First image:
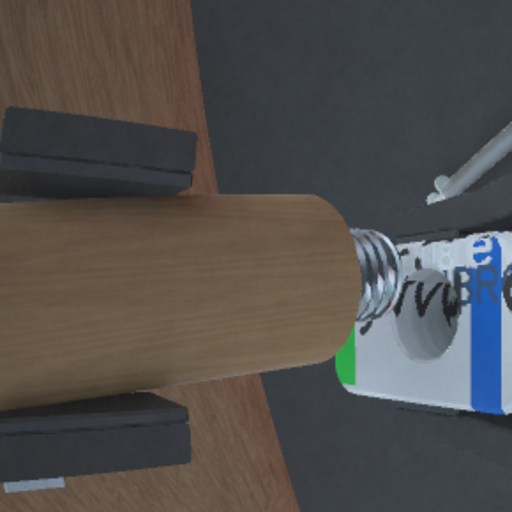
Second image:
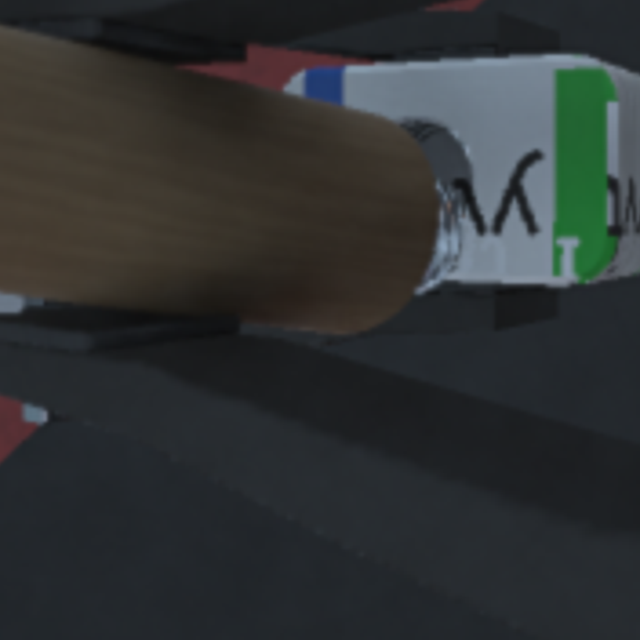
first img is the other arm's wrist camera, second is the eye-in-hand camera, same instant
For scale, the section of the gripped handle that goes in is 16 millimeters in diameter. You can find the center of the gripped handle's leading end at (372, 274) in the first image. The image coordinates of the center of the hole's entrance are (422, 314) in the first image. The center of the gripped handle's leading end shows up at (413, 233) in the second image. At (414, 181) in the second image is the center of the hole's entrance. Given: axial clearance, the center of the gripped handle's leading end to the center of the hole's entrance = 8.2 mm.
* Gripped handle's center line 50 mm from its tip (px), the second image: (134, 184)

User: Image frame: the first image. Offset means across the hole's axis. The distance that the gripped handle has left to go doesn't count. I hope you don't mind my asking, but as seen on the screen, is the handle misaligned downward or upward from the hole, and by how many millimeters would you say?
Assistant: Upward, 6.6 mm

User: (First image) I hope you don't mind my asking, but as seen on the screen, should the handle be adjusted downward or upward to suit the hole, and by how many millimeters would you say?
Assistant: Downward, 6.6 mm
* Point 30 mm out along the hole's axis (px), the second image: (298, 176)
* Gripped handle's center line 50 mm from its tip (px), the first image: (87, 298)

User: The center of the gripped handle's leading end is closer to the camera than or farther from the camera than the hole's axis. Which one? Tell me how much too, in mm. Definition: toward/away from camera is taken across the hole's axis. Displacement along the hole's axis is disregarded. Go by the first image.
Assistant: Farther, 4.4 mm

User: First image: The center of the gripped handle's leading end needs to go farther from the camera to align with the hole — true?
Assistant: No
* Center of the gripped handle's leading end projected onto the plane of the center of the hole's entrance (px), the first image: (407, 276)

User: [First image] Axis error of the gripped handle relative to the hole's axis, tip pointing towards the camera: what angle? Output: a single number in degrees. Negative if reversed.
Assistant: -7

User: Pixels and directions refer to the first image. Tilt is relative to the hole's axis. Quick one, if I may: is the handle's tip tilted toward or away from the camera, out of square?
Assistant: Away
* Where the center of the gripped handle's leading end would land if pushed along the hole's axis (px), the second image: (440, 232)
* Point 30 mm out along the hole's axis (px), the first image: (272, 312)
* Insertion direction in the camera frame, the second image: [0.64, 0.03, 0.77]

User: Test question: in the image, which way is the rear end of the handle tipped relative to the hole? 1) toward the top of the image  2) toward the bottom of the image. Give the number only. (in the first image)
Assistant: 2

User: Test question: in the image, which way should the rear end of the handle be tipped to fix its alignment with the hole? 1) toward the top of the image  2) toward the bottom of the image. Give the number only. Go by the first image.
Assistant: 1

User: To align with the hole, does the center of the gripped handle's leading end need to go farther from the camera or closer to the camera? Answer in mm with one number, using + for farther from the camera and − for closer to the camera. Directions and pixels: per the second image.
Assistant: 3.9

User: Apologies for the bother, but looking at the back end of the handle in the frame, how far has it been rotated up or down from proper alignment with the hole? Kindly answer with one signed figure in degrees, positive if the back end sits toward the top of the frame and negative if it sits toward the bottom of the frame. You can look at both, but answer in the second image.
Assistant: +6°

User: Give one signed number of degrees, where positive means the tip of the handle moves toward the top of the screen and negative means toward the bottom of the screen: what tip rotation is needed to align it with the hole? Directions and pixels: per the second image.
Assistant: 6
